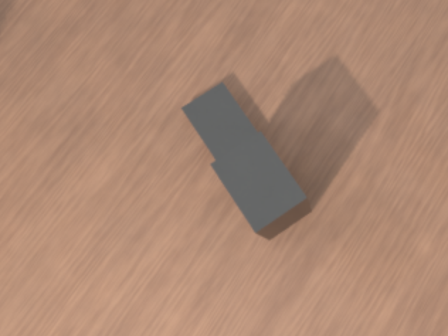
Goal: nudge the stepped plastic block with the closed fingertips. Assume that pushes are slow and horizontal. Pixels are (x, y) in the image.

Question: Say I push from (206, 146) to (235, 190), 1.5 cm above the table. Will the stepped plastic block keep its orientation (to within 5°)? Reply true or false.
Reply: false
